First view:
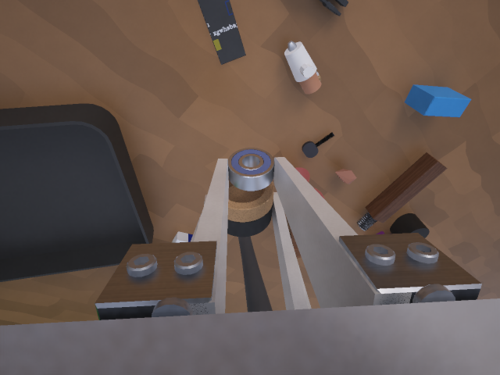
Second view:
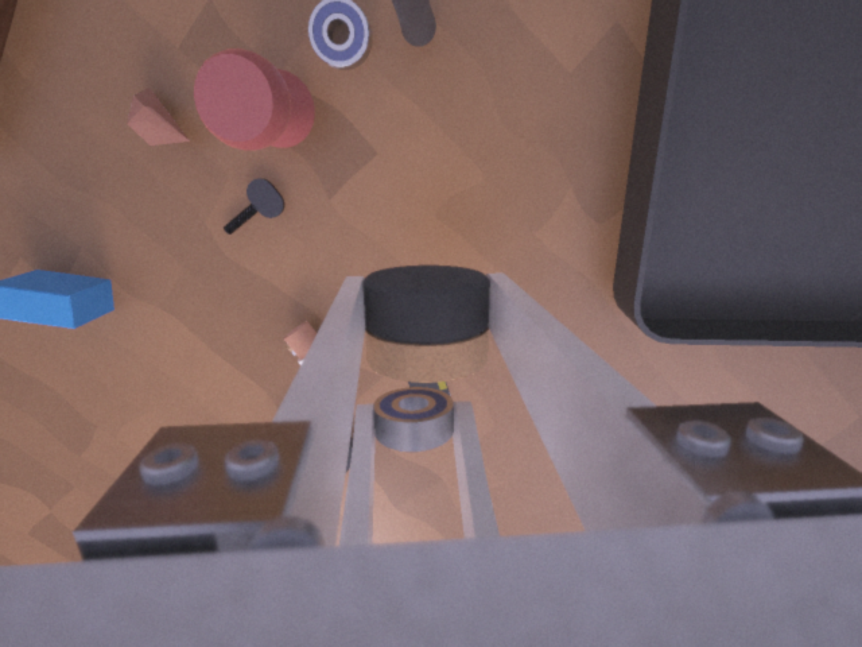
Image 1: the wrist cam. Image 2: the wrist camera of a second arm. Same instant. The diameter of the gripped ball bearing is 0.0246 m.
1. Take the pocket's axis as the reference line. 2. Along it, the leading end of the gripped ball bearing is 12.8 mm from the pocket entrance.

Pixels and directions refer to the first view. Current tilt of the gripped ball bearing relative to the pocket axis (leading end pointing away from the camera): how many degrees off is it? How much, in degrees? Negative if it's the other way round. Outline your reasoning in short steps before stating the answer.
If it were straight, the gripped ball bearing would be seen about 49° from end-on
It's seen about 48° from end-on
Its tail end leans 49 - 48 = 1° nearer to the camera, so its leading end points further from the camera
Answer: 1

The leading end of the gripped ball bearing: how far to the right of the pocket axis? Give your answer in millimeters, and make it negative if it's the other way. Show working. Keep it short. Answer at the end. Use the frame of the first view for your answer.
Leading end at (251, 175), pocket at (242, 186)
Gap along the axis ≈ 12.8 mm
Pushed straight in, it lands at (251, 191)
Its miss has a component of 8.3 px to the right
Scale that way ≈ 1.71 px/mm
Offset = 8.3 / 1.71 = 4.9 mm
Answer: 4.9

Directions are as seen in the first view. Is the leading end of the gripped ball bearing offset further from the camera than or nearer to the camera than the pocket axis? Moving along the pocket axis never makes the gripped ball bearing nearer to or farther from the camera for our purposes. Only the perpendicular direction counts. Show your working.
The first view: leading end at (251, 175), pocket at (242, 186)
The second view: leading end at (413, 403), pocket at (427, 358)
Let g be the gap along the axis, d the offset away from the first view's camera, and s the offset to the right in the first view
s ≈ 4.9 mm
In the first view it looks 6.0 mm out along the axis: 0.73 g + 0.68 d - 0.01 s = 6.0
In the second view it looks 13.8 mm out along the axis: 0.93 g - 0.36 d + 0.04 s = 13.8
Solving: g = 12.8 mm, d = -4.8 mm
Answer: nearer

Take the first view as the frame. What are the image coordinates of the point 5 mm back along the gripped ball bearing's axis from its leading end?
(251, 168)

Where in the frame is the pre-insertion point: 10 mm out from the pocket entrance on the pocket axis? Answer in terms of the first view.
(242, 173)

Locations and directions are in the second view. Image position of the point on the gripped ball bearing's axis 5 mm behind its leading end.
(414, 418)

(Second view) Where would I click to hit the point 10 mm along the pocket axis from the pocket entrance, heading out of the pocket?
(427, 387)

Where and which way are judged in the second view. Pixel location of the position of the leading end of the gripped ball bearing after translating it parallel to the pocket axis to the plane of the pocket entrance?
(412, 364)
